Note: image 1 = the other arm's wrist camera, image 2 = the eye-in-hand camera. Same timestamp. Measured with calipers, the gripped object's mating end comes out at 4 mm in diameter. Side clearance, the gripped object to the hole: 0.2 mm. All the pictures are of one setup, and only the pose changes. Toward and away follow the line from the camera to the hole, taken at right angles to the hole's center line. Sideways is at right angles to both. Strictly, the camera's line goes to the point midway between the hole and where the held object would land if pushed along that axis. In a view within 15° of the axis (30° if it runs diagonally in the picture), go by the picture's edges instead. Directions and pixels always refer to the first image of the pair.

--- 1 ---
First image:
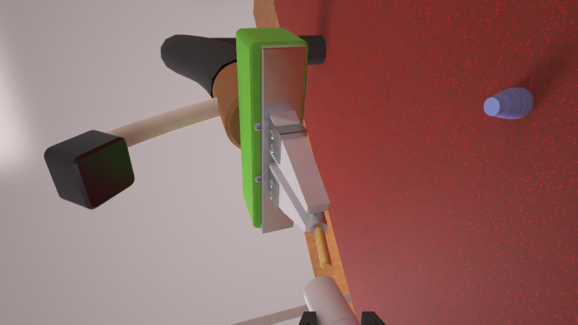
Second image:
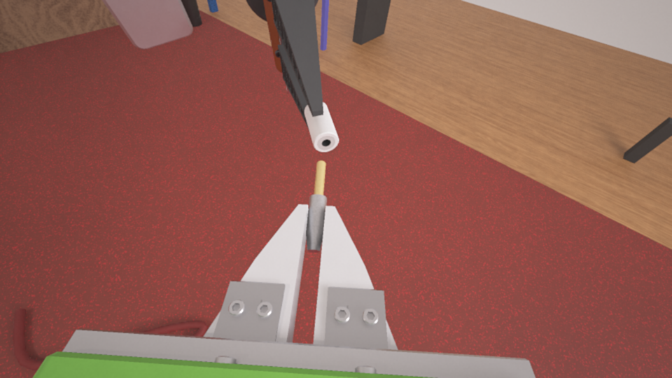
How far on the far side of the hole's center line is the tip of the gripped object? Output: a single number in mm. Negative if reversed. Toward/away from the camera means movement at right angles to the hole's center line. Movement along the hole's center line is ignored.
-1.4
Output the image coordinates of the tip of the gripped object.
[326, 266]
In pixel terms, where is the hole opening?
[320, 290]

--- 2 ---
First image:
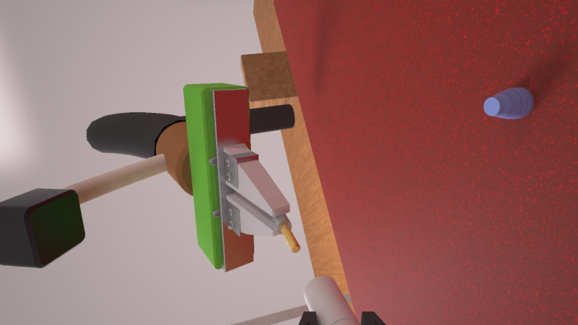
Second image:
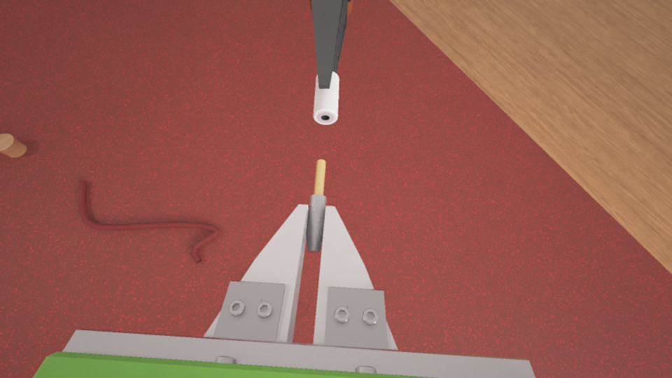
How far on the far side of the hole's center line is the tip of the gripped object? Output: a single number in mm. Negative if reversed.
-1.2
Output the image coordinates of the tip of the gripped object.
[296, 249]
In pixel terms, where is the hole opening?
[320, 290]

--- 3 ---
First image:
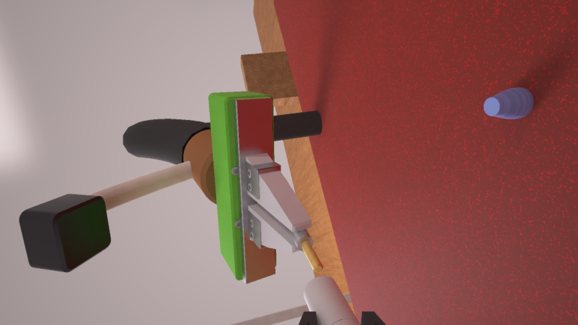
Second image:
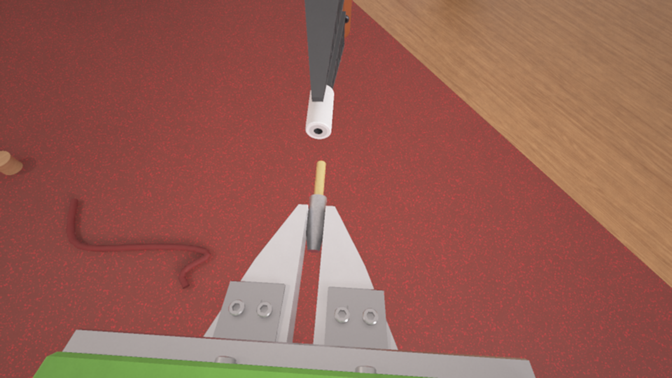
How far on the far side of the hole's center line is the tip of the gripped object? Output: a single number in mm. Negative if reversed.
+4.0
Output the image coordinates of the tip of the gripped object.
[318, 269]
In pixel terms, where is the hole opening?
[320, 290]

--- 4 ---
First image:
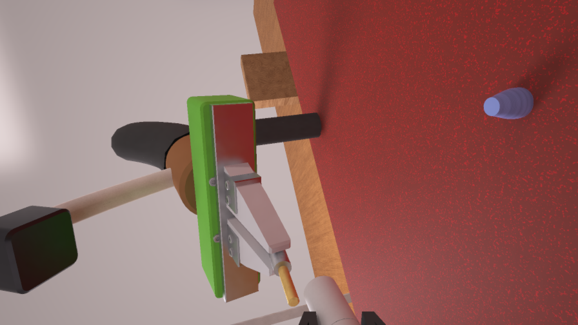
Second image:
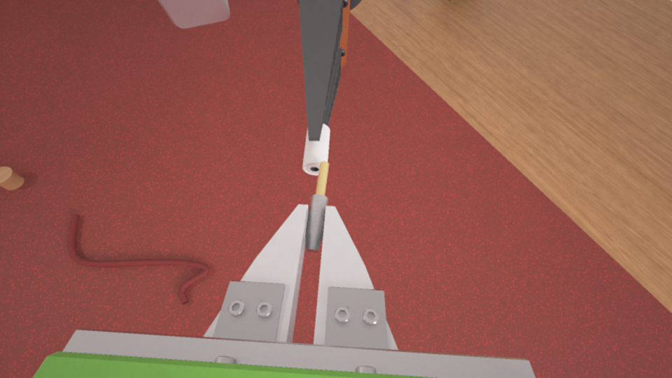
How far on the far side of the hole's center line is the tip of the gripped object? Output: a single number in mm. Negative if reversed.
+1.9
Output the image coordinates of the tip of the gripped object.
[294, 303]
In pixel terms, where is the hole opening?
[320, 290]
